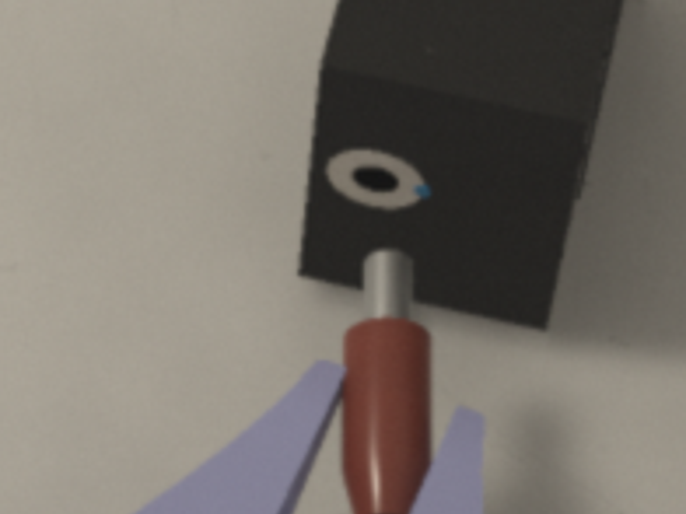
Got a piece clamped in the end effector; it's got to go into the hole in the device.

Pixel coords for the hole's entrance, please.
[375, 179]
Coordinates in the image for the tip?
[388, 256]
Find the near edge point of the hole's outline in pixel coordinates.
[378, 166]
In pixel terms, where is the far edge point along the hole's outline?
[372, 191]
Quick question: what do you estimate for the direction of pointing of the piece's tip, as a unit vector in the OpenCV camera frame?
[-0.01, -0.79, 0.61]
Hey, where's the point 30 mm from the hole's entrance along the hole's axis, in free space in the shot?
[319, 394]
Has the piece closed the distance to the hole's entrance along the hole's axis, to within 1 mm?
no
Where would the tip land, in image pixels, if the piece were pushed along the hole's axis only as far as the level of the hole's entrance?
[406, 185]
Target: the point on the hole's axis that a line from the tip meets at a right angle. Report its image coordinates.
[357, 249]
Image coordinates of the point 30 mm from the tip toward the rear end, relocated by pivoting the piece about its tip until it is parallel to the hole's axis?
[331, 478]
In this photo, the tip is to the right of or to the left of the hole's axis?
right
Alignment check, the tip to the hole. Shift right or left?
left
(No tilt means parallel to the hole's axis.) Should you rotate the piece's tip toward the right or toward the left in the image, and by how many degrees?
Toward the right, 12°
